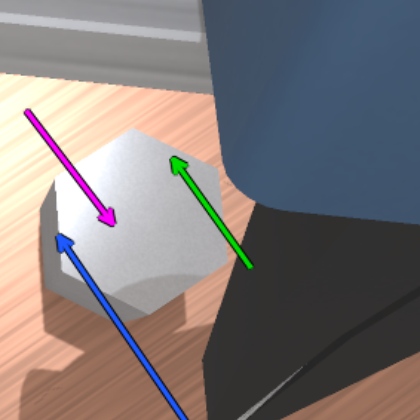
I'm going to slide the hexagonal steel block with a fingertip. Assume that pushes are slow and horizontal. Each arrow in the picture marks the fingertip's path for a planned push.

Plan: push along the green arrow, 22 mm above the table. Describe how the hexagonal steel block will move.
It slides, and turns counterclockwise by about 25° (seen from above).
